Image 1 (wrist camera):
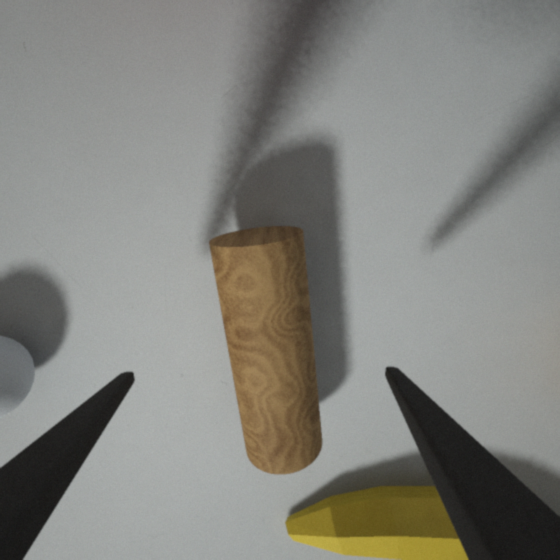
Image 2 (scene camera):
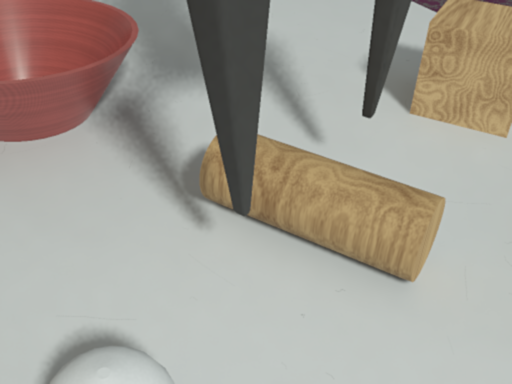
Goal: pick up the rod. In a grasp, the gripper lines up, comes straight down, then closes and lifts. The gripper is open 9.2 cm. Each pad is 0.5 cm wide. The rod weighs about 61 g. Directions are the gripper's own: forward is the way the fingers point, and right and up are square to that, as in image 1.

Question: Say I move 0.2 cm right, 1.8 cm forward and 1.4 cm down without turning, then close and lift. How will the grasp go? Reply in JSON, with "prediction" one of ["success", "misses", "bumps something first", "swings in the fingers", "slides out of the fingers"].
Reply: {"prediction": "success"}

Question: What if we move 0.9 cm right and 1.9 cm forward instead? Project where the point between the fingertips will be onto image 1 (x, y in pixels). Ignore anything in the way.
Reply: (282, 348)

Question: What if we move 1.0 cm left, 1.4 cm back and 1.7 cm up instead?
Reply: (223, 355)

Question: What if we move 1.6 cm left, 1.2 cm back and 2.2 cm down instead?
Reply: (215, 447)

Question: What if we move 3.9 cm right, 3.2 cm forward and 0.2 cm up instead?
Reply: (349, 328)

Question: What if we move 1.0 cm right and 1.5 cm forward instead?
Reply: (284, 352)

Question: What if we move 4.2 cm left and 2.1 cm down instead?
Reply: (154, 423)
